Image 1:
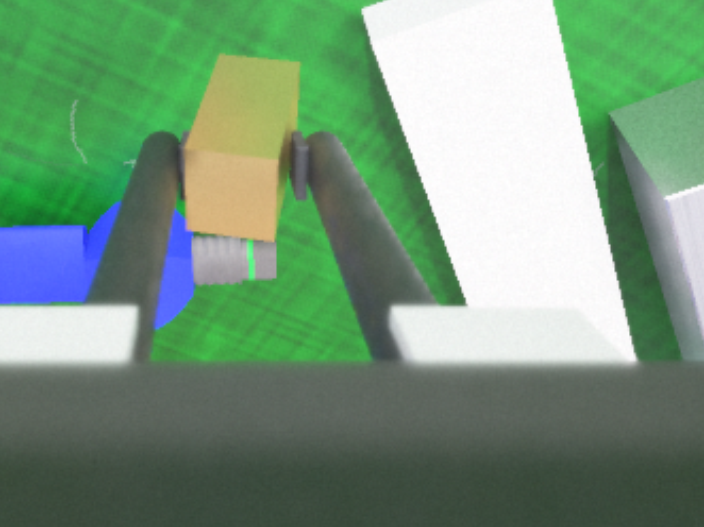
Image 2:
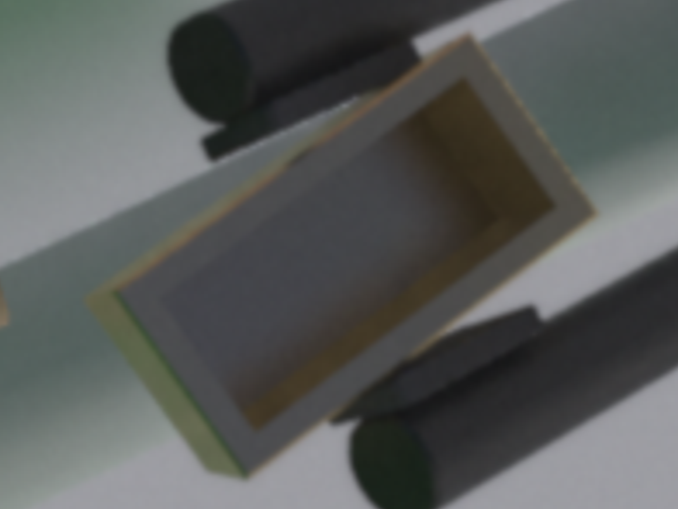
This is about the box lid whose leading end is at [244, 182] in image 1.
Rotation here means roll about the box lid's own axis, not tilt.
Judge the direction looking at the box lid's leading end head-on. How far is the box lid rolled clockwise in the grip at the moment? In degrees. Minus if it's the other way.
-11

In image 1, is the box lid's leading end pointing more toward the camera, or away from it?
Away

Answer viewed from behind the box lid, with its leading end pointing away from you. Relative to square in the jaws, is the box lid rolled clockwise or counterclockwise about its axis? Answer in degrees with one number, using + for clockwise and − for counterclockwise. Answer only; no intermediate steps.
11
